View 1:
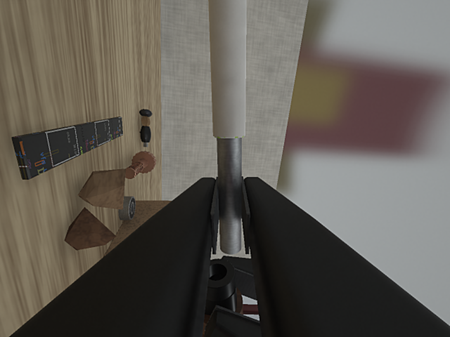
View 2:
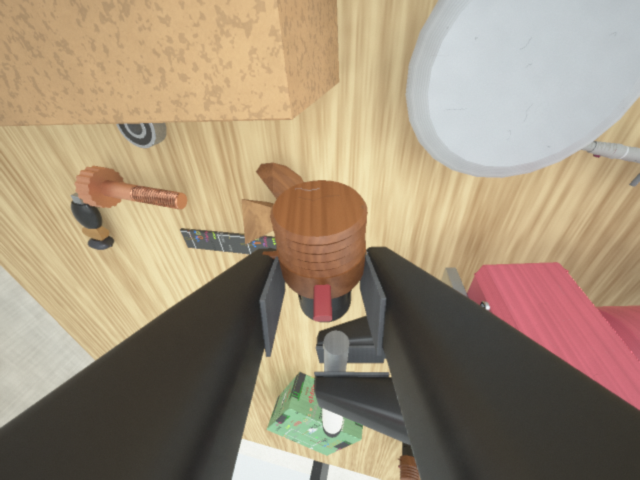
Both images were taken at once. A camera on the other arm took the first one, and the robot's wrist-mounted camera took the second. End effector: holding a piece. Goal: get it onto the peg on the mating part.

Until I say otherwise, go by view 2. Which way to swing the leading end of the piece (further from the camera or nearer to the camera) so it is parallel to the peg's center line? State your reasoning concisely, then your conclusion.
Leading end at (325, 299)
30 mm back along its center line: (320, 240)
If it were straight, that would be at (324, 237)
The difference has a component of 2.5 px nearer to the camera
At about 2.41 px/mm, that's 2.5 / 2.41 = 1.0 mm
Its tail end leans asin(1.0 / 30) = 2° that way, so its leading end points further from the camera
Answer: Nearer

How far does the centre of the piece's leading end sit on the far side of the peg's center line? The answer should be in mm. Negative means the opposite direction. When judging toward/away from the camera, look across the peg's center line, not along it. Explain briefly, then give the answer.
View 2: leading end at (325, 299), peg at (336, 342)
View 1: leading end at (216, 271), peg at (230, 247)
Let g be the gap along the axis, d the offset away from view 2's camera, and s the offset to the right in view 2
s ≈ -4.5 mm
In view 2 it looks 14.2 mm out along the axis: 0.44 g + 0.89 d + 0.04 s = 14.2
In view 1 it looks 11.5 mm out along the axis: 0.8 g + 0.6 s = 11.5
Solving: g = 17.7 mm, d = 7.4 mm
Answer: 7.4

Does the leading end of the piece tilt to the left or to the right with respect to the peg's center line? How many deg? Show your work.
Leading end at (325, 299)
30 mm back along its center line: (320, 240)
If it were straight, that would be at (324, 237)
The difference has a component of 3.8 px to the left
At about 3.53 px/mm, that's 3.8 / 3.53 = 1.1 mm
Its tail end leans asin(1.1 / 30) = 2° that way, so its leading end points to the right
Answer: Right, 2°

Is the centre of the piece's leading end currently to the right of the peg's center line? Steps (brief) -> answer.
Leading end at (325, 299), peg at (336, 342)
Gap along the axis ≈ 17.8 mm
Pushed straight on, it lands at (325, 324)
Its miss has a component of 11.5 px to the left
Scale that way ≈ 2.54 px/mm
Offset = 11.5 / 2.54 = 4.5 mm
Answer: No
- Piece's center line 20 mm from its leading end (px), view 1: (219, 301)
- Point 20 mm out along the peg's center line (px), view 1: (231, 282)
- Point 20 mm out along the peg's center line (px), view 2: (337, 314)
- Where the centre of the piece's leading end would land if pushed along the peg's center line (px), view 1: (215, 241)
